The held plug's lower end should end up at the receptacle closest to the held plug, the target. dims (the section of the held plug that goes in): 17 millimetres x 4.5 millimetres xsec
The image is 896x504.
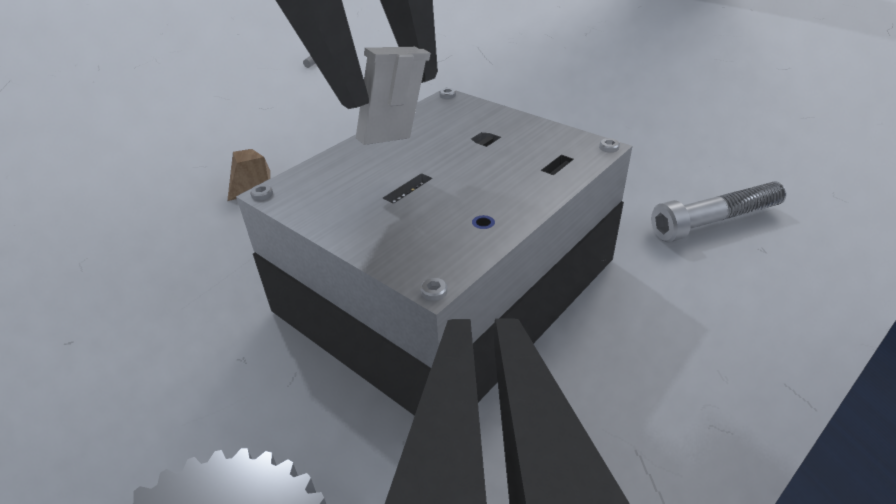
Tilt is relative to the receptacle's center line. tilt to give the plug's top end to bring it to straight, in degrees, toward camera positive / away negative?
+2.5°
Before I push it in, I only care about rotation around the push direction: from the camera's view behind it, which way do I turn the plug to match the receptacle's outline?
Counterclockwise
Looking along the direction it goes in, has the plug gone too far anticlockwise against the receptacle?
No
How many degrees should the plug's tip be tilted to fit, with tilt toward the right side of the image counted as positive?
15.3°
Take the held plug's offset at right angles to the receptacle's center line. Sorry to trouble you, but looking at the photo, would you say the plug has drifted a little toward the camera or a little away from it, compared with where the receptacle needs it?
away
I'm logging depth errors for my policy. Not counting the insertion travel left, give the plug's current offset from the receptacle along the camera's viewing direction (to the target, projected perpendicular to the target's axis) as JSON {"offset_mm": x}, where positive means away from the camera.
{"offset_mm": 6.6}
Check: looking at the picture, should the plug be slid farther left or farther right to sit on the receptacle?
Farther right
